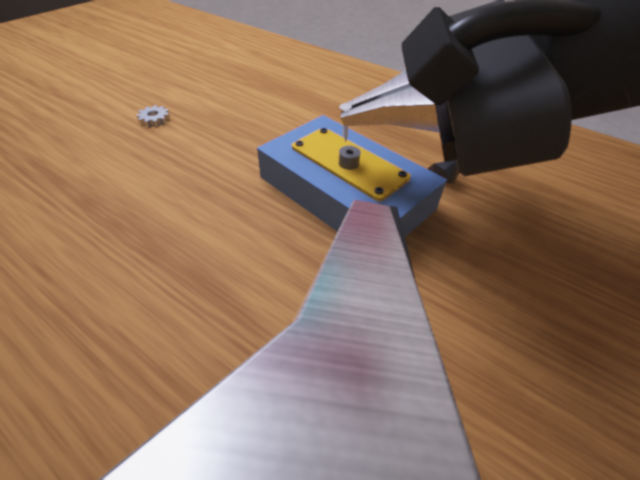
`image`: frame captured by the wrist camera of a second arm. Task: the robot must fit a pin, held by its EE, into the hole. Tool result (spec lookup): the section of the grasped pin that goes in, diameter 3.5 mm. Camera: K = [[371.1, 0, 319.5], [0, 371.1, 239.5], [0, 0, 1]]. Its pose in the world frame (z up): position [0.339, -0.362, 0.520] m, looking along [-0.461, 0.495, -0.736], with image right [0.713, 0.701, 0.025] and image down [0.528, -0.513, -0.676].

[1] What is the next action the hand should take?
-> Swing the pin's back end 4 degrees right and 3 degrees farther from the camera, pivoting on its leading end. Shift the pin 3.6 mm right and 1.4 mm closer to the camera. Then guide it straight in.
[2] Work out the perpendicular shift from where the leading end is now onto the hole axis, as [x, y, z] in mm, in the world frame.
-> [3.6, 1.1, 0.0]
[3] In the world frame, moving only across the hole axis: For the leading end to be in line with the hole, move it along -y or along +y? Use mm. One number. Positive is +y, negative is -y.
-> 1.1
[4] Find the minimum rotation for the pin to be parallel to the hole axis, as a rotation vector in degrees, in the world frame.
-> [-5, 2, 0]
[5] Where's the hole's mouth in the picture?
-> [349, 151]
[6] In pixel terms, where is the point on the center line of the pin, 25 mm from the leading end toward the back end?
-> [345, 109]
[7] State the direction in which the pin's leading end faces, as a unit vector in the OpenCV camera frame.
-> [0.06, 0.65, 0.76]
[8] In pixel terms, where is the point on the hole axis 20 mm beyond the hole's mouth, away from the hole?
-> [352, 125]
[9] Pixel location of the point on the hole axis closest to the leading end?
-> [350, 143]
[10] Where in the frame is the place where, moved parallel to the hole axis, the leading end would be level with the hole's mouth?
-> [345, 150]
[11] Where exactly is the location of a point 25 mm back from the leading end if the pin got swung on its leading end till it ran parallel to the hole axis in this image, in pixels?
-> [348, 108]
